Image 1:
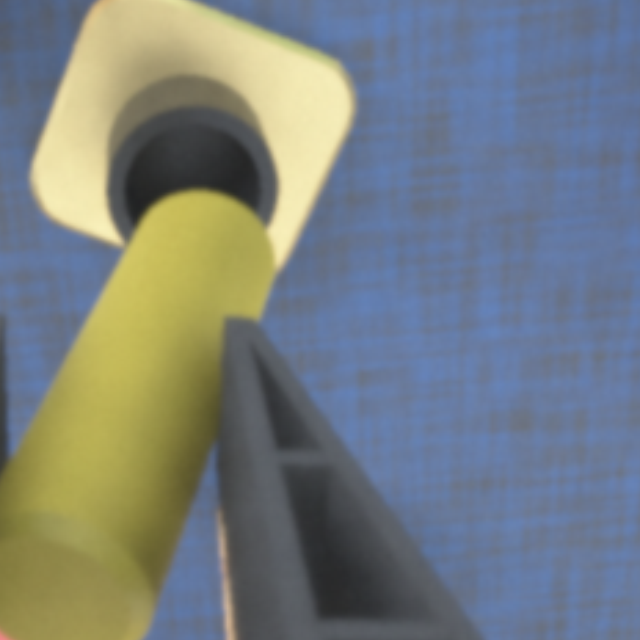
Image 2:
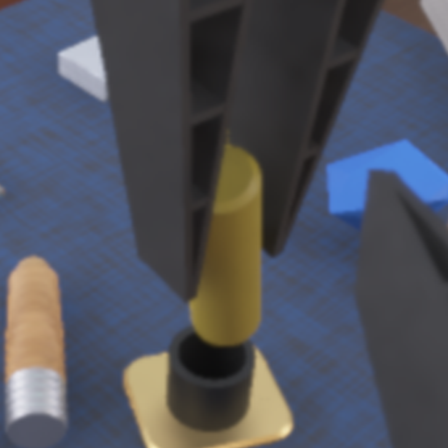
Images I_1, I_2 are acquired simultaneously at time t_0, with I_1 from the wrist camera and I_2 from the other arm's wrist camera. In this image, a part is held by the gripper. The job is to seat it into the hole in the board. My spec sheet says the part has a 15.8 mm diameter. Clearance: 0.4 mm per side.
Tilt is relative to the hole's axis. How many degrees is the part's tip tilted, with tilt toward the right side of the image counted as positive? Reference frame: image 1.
17°
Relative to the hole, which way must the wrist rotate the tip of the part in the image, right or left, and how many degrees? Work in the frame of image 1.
Left, 17 degrees
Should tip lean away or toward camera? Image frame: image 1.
away
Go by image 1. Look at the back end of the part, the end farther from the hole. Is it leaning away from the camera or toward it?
Away
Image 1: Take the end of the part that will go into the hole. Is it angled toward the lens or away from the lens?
Toward the lens
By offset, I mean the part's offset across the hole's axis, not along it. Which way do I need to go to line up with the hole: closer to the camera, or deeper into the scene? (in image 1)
Closer to the camera.
